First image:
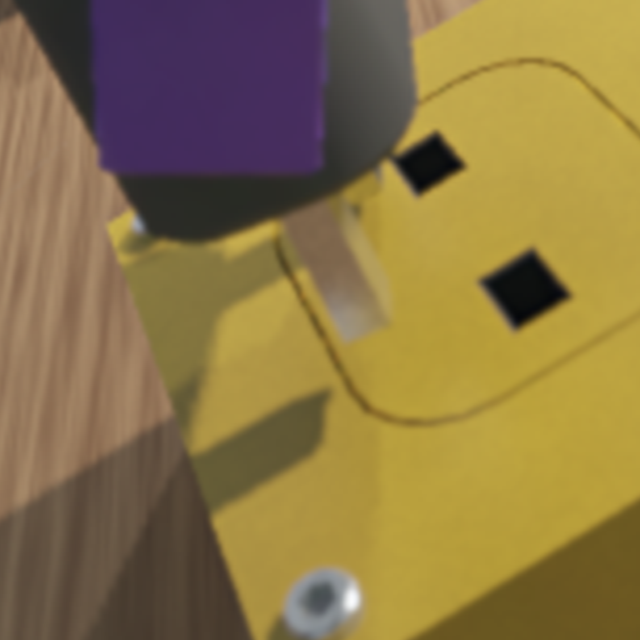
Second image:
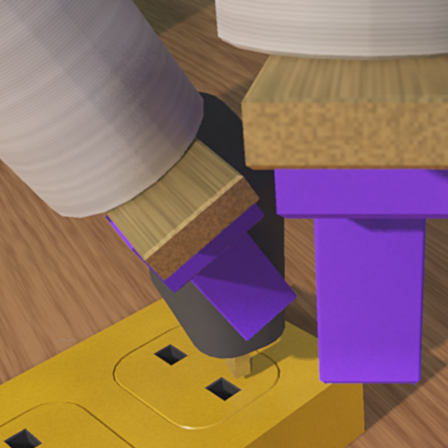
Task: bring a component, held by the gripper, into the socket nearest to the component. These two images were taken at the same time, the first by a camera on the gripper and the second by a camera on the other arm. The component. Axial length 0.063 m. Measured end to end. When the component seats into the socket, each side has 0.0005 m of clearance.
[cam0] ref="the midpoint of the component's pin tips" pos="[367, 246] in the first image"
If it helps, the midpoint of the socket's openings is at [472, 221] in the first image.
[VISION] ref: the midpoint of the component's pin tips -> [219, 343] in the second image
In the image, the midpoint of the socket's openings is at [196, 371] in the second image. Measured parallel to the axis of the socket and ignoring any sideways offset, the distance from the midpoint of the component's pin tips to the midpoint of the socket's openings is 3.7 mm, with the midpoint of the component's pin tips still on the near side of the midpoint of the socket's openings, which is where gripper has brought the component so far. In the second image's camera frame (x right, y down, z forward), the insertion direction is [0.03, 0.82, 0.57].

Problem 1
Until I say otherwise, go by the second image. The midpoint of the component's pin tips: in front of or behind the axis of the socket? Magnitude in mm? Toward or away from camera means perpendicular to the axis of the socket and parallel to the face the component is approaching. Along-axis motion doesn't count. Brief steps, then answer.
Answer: The second image: tip at [219, 343], socket at [196, 371]
The first image: tip at [367, 246], socket at [472, 221]
Let g be the gap along the axis, d the offset away from the second image's camera, and s the offset to the right in the second image
s ≈ 7.4 mm
In the second image it looks 6.1 mm out along the axis: 0.79 g + 0.62 d - 0.01 s = 6.1
In the first image it looks 2.2 mm out along the axis: 0.79 g - 0.54 d + 0.28 s = 2.2
Solving: g = 3.7 mm, d = 5.2 mm
Answer: 5.2 mm behind
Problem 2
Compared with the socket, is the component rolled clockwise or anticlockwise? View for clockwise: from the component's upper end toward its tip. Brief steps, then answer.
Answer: Across its tip, its midline runs from [213, 345] to [226, 340]
Matched to the socket, that would run from [214, 347] to [225, 339]
So it's rolled about 15° clockwise
Answer: clockwise
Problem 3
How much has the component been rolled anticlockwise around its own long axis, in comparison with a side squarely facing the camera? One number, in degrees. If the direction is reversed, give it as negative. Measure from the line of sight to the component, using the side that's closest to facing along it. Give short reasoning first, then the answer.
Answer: Across its tip, its midline runs from [213, 345] to [226, 340]
Square to the camera, that would run from [212, 344] to [227, 342]
So it's rolled about 22° anticlockwise
Answer: 22
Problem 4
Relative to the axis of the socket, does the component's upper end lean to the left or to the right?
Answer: right
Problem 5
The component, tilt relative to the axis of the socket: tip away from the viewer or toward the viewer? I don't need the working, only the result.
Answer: away
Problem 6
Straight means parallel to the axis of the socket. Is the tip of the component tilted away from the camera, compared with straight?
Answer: Yes
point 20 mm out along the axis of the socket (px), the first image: [378, 47]
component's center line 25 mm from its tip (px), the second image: [213, 272]
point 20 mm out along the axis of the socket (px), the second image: [184, 309]
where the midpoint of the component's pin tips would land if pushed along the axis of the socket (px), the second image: [221, 354]
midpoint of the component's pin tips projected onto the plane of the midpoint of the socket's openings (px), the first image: [385, 277]
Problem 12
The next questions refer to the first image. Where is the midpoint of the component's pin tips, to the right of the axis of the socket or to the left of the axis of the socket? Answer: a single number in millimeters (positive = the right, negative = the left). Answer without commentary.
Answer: -9.0
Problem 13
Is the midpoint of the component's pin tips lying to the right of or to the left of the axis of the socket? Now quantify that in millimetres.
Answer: 9.0 mm left
